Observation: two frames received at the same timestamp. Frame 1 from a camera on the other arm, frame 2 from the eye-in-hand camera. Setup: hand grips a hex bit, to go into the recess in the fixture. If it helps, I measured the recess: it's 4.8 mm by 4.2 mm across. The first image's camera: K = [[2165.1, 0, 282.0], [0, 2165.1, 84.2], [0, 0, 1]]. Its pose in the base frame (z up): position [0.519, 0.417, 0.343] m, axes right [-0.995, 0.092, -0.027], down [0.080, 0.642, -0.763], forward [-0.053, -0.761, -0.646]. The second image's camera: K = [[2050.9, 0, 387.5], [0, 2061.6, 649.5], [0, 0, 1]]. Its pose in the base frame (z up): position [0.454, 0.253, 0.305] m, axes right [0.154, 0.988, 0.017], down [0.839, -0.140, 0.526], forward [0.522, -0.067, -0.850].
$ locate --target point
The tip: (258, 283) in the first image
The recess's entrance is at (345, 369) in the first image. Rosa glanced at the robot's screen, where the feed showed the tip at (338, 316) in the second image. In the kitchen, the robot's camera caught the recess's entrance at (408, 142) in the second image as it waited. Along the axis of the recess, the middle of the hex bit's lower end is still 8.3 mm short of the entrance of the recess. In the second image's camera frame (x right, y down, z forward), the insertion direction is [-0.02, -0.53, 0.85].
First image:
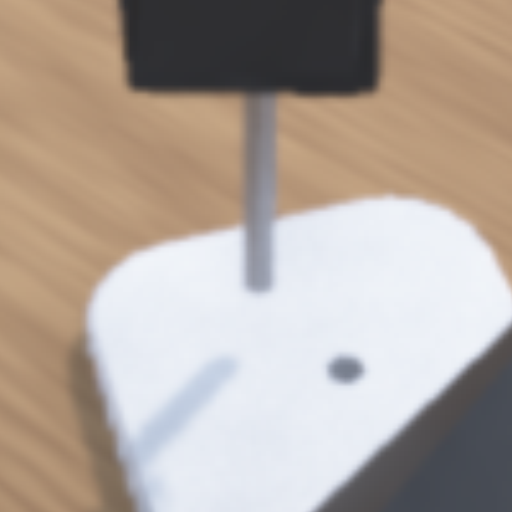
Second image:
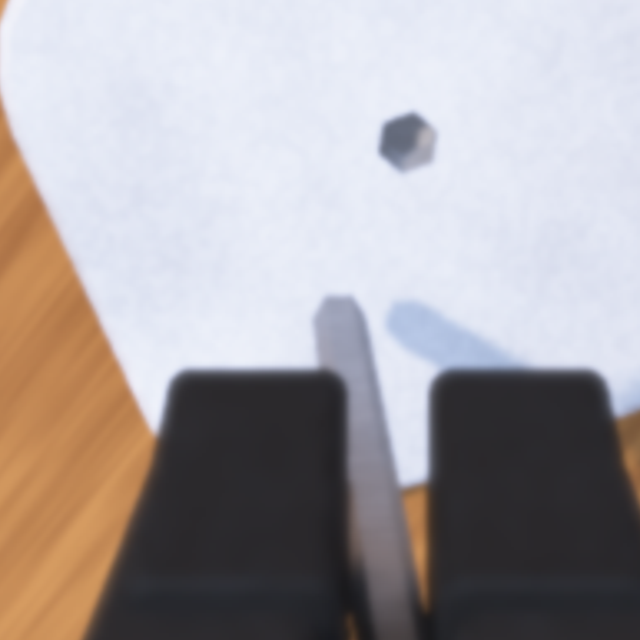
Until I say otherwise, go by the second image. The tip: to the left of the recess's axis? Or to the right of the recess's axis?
Left
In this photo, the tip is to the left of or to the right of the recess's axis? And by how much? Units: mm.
Left, 5.4 mm
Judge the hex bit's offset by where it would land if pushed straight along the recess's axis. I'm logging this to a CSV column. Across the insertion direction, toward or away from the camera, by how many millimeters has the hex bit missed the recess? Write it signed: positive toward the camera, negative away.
-9.9
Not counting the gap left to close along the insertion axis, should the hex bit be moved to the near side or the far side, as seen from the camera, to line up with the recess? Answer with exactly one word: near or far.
near
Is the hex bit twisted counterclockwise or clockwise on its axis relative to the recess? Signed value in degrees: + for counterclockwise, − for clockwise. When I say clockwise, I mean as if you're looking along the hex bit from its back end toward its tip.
-18
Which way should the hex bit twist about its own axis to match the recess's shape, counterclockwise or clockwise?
Counterclockwise
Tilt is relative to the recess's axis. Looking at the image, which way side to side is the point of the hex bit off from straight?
Left
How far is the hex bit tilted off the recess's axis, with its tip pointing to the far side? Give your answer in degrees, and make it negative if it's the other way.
+3
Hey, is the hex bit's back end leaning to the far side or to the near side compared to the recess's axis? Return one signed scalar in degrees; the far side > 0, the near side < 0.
-3
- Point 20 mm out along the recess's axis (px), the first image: (344, 244)
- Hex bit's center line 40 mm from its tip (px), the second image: (380, 567)
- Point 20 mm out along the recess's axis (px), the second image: (415, 241)
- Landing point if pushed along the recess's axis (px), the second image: (339, 273)
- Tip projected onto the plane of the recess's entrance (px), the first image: (261, 333)
